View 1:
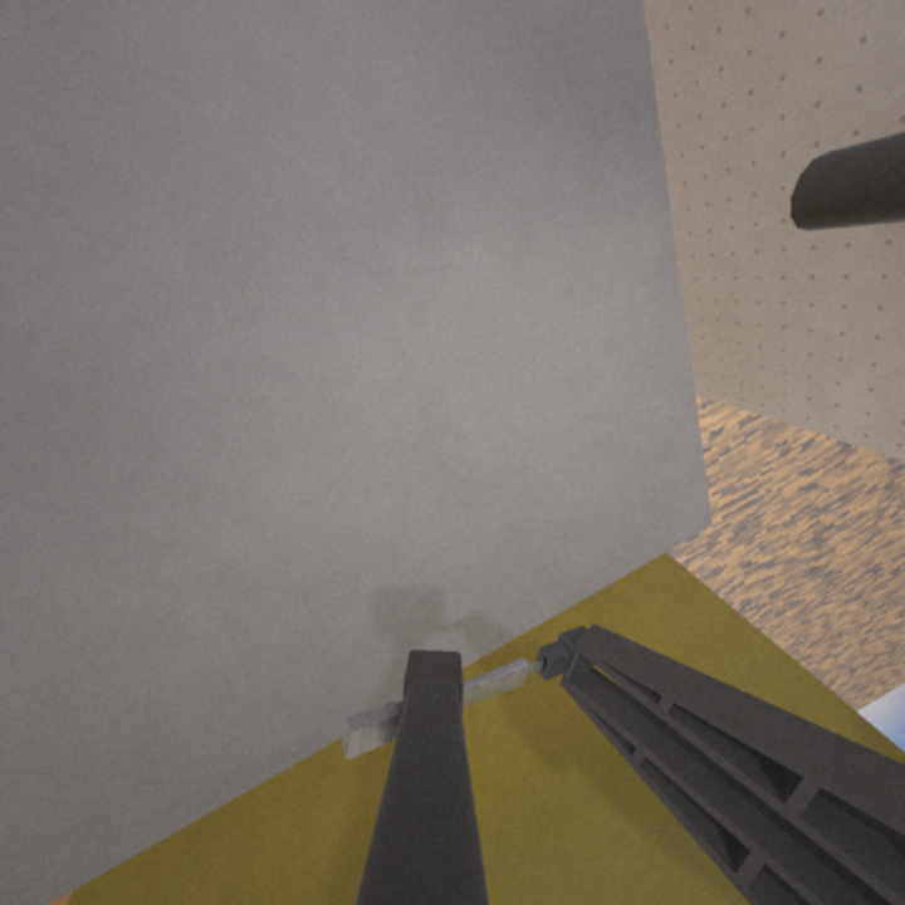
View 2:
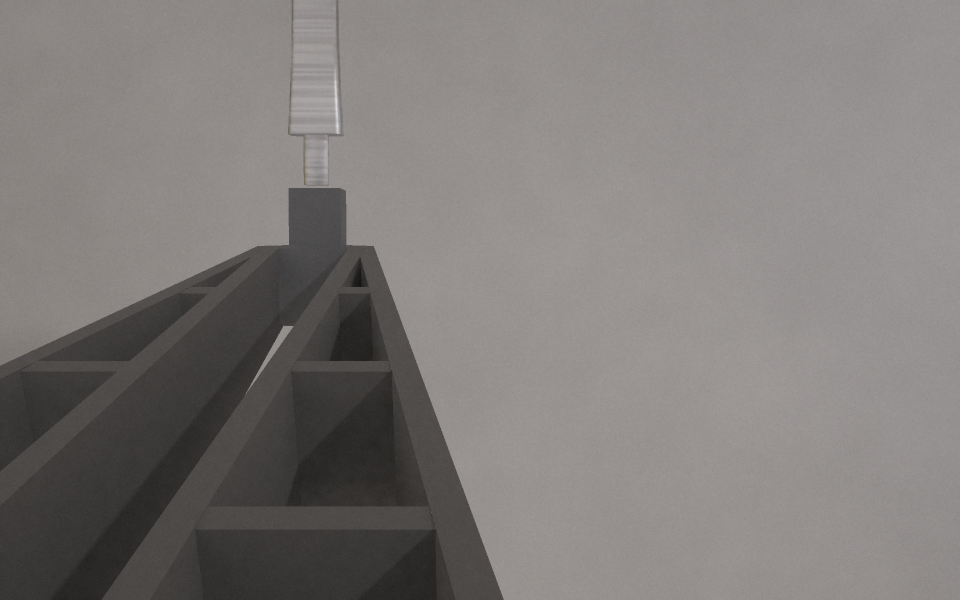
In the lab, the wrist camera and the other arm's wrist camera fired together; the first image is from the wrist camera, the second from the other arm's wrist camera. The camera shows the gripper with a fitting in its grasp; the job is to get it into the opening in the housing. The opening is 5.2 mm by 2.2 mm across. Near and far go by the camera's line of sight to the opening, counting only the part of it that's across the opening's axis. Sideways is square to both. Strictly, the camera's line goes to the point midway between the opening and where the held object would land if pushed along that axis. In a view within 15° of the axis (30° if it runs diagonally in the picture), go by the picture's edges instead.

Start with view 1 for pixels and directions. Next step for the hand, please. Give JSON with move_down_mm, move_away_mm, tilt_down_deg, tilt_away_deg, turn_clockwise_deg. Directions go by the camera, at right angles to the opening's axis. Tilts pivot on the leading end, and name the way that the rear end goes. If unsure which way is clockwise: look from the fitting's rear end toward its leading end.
{"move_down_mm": -0.1, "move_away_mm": -0.2, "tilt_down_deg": 0, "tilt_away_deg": 0, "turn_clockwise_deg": 0}
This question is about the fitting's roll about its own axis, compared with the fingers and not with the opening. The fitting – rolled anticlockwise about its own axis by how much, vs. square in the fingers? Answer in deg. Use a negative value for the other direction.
-20
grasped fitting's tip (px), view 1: (541, 664)
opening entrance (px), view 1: (543, 663)
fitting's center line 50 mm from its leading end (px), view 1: (410, 714)
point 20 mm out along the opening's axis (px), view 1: (497, 680)
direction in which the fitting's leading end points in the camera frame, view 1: [0.84, 0.03, 0.54]
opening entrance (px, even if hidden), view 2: (317, 189)
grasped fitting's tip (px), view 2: (316, 185)
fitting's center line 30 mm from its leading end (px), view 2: (315, 13)
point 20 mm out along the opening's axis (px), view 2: (316, 75)
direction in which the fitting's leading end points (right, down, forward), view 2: [-0.01, 1.00, 0.06]
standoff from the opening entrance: 1 mm
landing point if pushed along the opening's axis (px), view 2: (316, 189)
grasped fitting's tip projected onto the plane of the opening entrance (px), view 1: (542, 664)
